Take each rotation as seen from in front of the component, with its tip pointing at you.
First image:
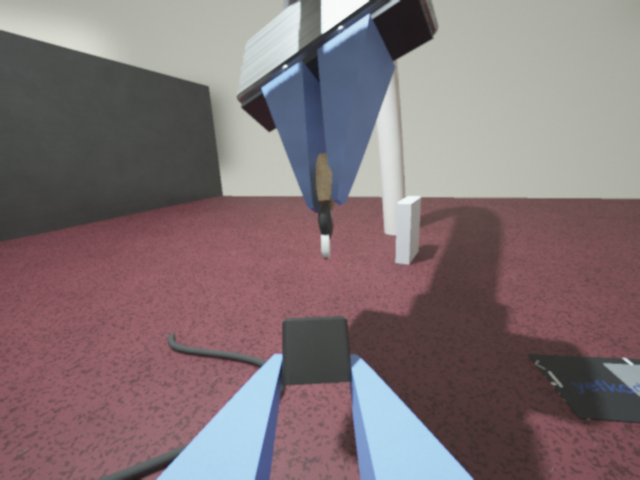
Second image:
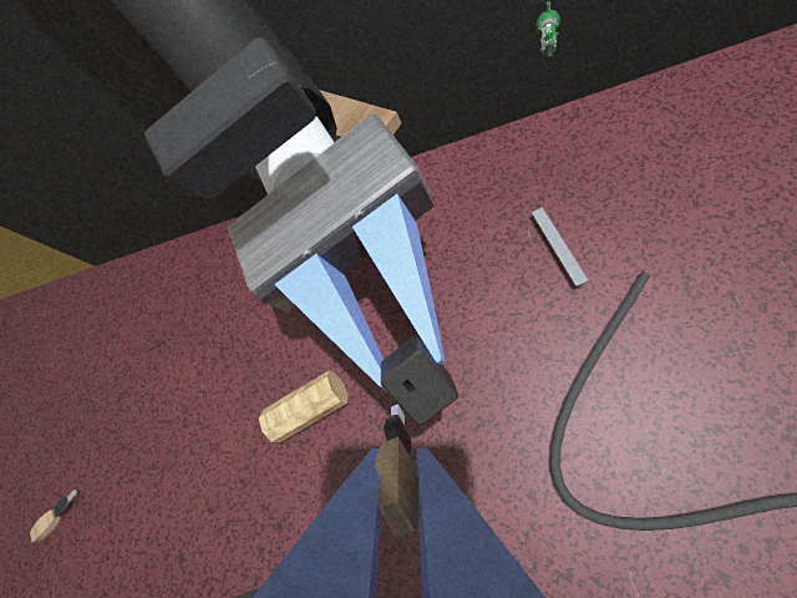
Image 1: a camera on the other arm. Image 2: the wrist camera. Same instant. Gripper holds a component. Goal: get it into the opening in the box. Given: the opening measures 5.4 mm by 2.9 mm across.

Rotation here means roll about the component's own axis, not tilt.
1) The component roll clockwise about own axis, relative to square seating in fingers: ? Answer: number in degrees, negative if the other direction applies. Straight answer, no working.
+26
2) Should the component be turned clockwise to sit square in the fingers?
No
